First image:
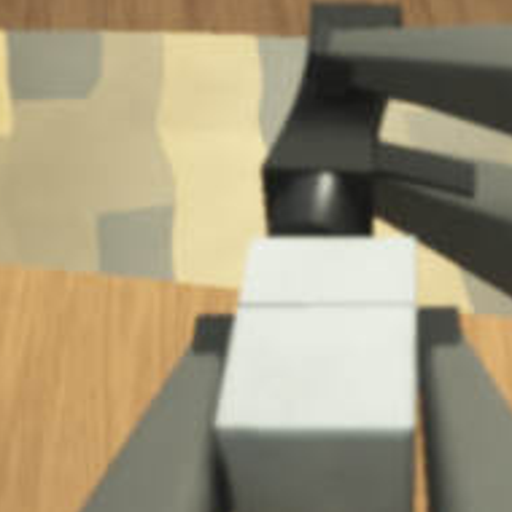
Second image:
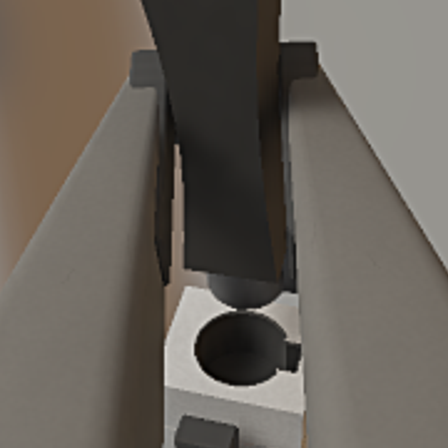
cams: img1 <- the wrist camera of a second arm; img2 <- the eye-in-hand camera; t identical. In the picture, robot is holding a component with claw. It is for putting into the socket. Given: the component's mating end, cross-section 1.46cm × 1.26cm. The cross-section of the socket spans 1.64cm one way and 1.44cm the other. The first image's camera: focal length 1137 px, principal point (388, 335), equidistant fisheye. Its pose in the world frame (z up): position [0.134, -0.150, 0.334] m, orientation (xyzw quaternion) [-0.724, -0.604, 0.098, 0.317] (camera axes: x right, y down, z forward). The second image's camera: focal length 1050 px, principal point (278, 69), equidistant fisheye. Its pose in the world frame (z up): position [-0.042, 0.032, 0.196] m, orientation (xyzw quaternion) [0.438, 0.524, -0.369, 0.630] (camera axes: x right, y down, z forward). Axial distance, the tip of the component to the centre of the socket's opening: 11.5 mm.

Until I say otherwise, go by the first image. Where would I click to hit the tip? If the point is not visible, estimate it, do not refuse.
(307, 257)
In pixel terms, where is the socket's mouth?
(338, 312)
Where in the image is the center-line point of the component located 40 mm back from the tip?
(342, 101)
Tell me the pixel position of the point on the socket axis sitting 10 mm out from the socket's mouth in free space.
(342, 264)
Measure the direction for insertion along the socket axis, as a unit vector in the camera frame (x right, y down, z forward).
[-0.03, 0.67, -0.74]
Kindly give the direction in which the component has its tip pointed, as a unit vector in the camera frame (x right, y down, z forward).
[-0.09, 0.70, -0.71]
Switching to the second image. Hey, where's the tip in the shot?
(247, 278)
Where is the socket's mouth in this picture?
(241, 347)
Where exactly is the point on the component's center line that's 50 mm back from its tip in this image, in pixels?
(222, 27)
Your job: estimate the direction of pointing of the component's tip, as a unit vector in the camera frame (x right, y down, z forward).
[0.04, 0.74, 0.67]
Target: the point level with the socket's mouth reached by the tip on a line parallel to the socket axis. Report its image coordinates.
(248, 323)
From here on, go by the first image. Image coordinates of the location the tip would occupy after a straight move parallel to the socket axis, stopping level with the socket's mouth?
(300, 311)
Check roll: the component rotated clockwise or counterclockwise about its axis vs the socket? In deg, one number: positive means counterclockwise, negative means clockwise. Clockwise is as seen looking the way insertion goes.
1
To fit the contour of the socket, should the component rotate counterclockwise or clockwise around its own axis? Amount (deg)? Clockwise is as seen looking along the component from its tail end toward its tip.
Clockwise, 1°
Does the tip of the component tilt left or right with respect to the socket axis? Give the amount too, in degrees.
Left, 3°
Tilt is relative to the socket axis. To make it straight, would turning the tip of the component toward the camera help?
Yes
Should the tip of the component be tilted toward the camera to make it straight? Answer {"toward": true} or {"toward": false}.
{"toward": true}
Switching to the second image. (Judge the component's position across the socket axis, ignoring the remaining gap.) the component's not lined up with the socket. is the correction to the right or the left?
to the left
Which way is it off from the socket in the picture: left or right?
Right
